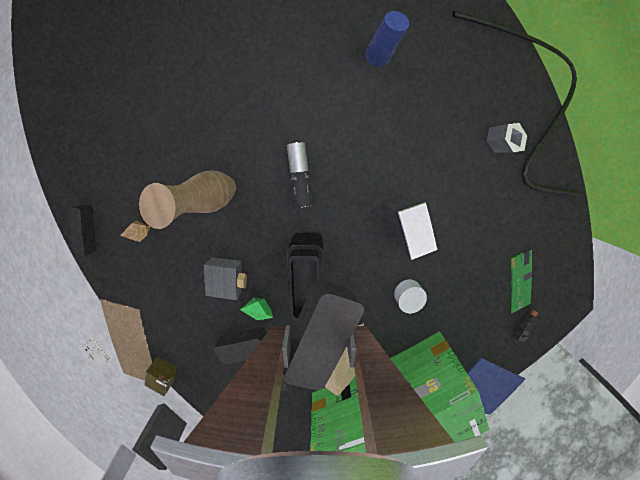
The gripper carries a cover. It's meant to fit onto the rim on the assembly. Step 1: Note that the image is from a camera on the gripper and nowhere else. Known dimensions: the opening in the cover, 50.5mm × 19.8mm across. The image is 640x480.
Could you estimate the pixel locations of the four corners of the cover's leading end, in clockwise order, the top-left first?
(315,276), (354,290), (316,368), (280,359)

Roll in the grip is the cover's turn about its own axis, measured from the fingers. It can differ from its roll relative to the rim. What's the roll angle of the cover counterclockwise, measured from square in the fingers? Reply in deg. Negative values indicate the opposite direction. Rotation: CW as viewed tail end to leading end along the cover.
-22.9

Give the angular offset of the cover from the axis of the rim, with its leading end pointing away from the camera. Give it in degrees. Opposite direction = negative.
6.1

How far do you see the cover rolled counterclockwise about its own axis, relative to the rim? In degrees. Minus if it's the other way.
-23.3

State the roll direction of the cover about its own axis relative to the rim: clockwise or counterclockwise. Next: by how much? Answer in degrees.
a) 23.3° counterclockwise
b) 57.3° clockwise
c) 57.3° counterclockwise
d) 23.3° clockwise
d

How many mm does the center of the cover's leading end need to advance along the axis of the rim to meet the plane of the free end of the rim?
42 mm

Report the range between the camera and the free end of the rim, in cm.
18.4 cm

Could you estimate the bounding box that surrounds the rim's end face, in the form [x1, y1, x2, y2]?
[288, 255, 318, 321]

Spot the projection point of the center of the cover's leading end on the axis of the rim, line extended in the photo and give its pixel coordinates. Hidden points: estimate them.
(300,324)

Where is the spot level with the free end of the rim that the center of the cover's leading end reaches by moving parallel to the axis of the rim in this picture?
(316,292)

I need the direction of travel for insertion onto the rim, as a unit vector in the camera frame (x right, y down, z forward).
[0.00, -0.26, 0.97]

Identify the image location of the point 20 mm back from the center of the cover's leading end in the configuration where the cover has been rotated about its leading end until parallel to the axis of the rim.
(315,349)

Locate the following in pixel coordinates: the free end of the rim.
(304,290)
